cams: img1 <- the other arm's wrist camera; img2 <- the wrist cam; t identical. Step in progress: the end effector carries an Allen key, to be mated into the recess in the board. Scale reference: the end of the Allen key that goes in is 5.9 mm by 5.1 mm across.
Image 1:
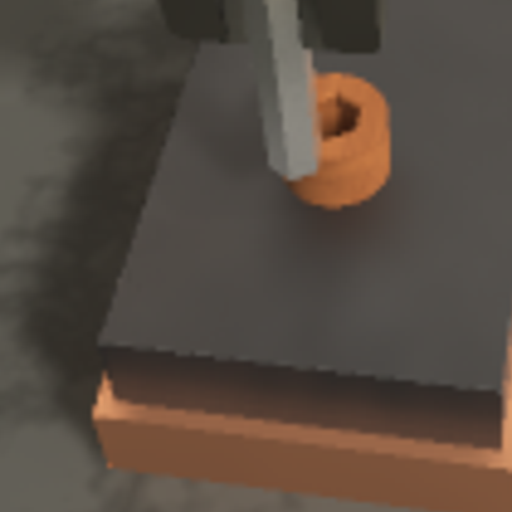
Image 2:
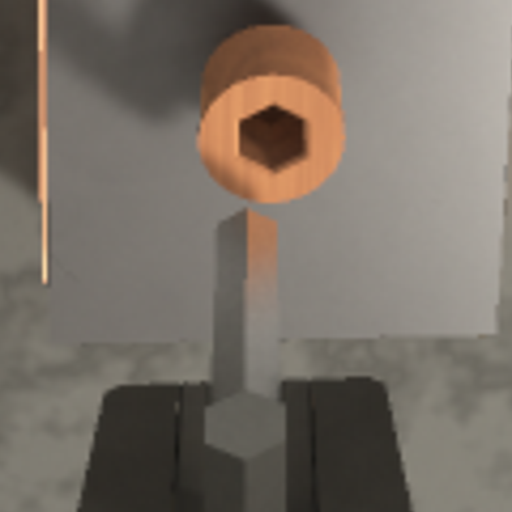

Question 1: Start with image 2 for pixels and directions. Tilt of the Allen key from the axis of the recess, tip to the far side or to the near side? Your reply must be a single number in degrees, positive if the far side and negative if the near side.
0
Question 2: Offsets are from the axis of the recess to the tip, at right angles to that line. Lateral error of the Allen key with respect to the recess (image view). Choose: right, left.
Left
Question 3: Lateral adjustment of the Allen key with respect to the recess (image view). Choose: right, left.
Right
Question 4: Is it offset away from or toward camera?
Away
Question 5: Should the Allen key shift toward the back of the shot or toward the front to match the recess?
Toward the front
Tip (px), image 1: (296, 161)
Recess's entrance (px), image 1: (330, 115)
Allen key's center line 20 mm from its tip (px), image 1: (279, 26)
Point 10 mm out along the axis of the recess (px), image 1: (324, 51)
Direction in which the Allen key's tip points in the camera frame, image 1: [0.06, 0.69, 0.72]
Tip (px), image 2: (246, 235)
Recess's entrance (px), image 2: (271, 139)
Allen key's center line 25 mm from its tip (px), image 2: (245, 464)
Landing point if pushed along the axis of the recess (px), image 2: (246, 223)
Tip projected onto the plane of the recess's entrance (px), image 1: (297, 170)
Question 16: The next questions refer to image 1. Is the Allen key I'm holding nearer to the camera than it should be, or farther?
It's nearer than it should be.
